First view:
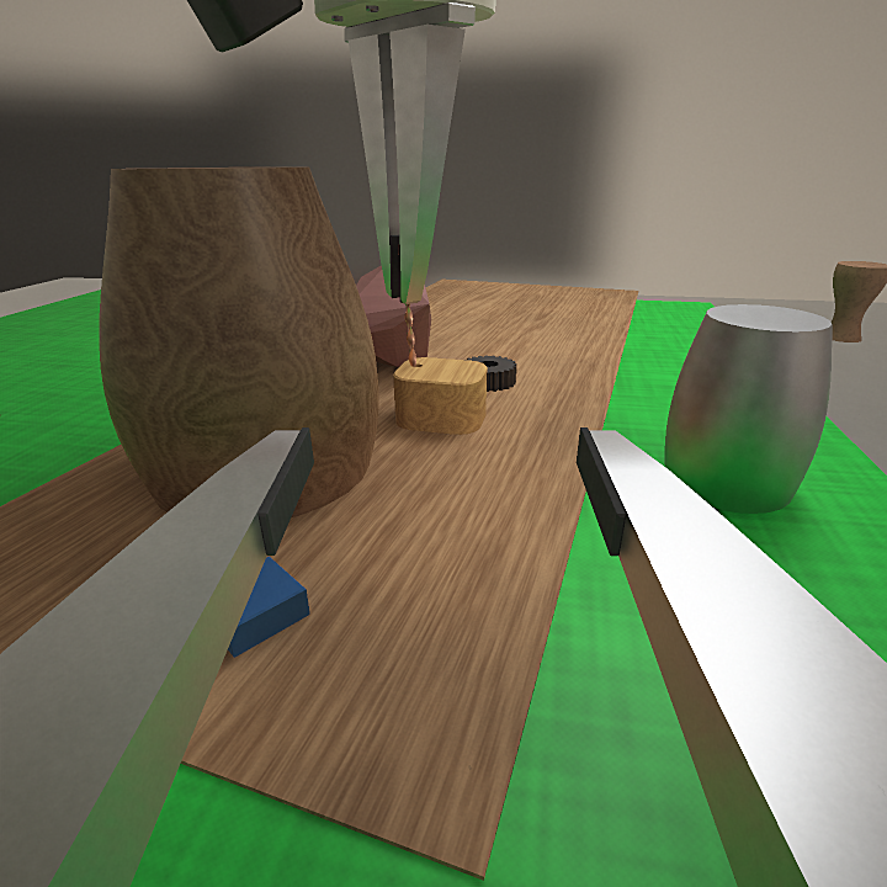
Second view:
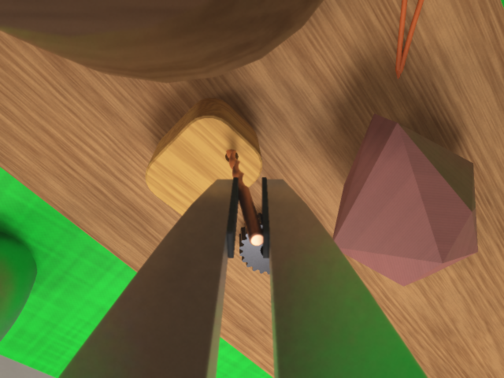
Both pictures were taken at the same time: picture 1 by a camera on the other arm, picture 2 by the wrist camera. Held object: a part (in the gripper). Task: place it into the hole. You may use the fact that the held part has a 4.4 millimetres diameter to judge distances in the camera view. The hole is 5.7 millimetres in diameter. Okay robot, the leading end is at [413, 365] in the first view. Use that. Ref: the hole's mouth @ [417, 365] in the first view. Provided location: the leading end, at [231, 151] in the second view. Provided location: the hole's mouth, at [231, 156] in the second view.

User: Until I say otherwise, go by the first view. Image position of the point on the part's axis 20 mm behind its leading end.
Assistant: [409, 329]
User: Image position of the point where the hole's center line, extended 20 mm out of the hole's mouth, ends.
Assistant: [416, 330]
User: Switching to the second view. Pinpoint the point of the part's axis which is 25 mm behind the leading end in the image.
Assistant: [238, 177]
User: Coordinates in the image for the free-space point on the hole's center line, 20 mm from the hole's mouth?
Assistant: [232, 177]
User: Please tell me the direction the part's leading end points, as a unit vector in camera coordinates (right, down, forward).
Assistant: [-0.16, -0.47, 0.87]
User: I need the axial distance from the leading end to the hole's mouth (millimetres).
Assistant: 0.4
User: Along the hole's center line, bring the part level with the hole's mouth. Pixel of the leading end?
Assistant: [231, 151]
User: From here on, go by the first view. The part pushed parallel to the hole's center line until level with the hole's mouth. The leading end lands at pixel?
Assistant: [413, 366]
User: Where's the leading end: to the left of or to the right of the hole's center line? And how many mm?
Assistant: 2.2 mm left
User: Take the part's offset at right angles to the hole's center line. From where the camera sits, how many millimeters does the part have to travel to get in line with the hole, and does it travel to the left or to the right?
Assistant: 2.2 mm, to the right
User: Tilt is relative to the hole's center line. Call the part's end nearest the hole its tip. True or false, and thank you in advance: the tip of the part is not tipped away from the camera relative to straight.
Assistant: True
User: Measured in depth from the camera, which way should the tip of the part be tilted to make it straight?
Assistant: Away from the camera
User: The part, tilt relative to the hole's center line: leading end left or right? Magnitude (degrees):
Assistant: 3 degrees right
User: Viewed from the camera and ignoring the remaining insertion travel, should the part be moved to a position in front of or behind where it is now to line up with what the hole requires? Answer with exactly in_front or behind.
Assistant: behind
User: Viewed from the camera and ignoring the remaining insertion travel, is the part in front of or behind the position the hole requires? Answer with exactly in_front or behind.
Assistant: in_front
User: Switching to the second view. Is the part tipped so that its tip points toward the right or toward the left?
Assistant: Its tip points toward the left.
